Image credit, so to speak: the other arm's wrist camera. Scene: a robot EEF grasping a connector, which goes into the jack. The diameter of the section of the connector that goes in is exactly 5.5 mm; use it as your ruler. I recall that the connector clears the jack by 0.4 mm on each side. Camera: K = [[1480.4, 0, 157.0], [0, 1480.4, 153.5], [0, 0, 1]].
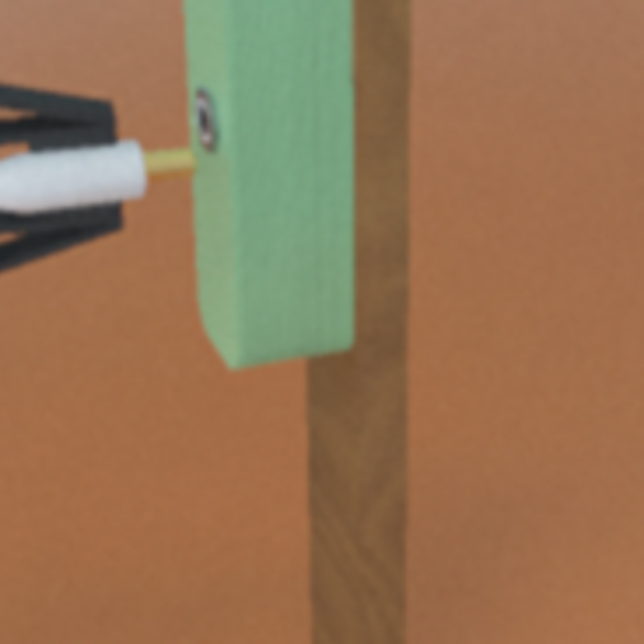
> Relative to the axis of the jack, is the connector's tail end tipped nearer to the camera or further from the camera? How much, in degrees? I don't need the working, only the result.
nearer, 1°

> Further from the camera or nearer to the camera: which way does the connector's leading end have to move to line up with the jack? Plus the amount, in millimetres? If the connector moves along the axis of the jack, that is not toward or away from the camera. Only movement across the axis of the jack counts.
Unclear from this view: somewhere between 1.0 mm nearer and 11.0 mm further. A closer look or another angle would help.

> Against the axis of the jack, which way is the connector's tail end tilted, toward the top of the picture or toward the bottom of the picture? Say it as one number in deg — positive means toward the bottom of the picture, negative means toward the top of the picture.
-1

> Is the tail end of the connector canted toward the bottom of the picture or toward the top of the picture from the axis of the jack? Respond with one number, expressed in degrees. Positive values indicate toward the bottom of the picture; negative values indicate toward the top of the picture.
-1

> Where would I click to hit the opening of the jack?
(203, 120)

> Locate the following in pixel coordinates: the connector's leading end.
(194, 161)

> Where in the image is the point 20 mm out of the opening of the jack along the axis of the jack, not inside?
(101, 134)

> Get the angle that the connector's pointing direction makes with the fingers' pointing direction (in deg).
8°

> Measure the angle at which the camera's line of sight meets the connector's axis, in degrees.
75°

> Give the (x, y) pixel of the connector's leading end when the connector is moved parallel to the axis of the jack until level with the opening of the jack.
(215, 158)

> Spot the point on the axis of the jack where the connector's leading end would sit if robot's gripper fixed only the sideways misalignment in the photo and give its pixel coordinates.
(183, 123)
